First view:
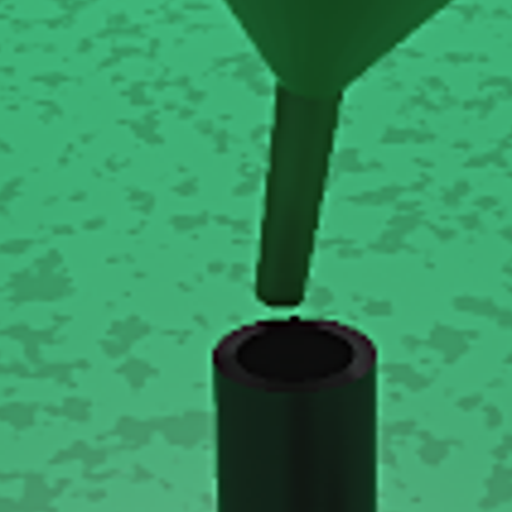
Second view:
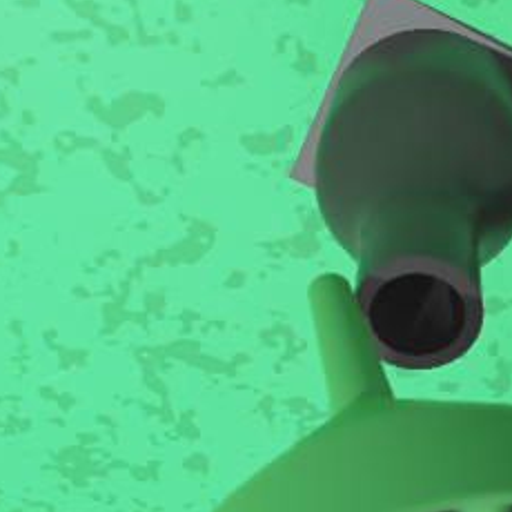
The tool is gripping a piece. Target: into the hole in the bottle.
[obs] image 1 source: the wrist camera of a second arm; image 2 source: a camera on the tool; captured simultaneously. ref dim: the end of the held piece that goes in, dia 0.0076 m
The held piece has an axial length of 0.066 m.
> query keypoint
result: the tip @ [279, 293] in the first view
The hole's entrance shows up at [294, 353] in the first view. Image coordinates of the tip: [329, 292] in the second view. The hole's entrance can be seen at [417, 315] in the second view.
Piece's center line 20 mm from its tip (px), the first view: [300, 155]
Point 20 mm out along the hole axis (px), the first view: [292, 191]
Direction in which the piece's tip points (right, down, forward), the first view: [-0.13, 0.83, 0.54]
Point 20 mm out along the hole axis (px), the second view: [413, 402]
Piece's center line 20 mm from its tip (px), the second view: [353, 374]
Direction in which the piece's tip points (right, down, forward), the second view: [-0.20, -0.59, 0.78]
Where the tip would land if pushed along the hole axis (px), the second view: [330, 286]
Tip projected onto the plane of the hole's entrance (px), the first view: [279, 304]
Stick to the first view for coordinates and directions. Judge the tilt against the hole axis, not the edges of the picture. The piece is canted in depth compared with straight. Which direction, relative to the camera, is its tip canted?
Away from the camera
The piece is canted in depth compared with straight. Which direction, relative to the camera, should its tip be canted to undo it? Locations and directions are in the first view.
Toward the camera
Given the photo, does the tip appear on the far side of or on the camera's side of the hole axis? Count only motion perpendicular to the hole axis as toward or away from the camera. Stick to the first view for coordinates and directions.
Far side
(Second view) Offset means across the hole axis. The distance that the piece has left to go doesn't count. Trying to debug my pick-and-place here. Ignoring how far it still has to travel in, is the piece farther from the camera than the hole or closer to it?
Closer
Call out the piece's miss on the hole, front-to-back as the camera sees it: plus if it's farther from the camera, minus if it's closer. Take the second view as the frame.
-2.9 mm
